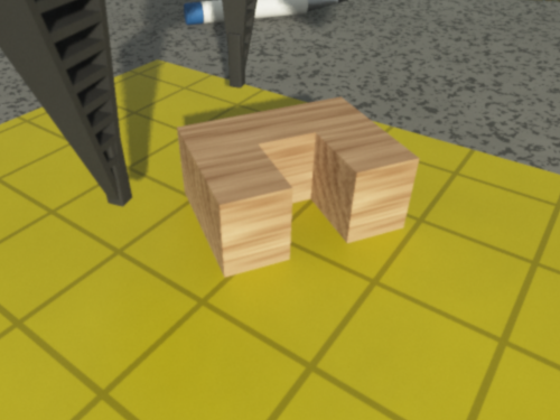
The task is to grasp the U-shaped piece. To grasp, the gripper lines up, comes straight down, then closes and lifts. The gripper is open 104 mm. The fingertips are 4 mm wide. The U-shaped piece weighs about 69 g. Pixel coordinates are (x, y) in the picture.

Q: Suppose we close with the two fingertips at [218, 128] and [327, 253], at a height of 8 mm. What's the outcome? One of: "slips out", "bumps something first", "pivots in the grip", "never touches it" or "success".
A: success
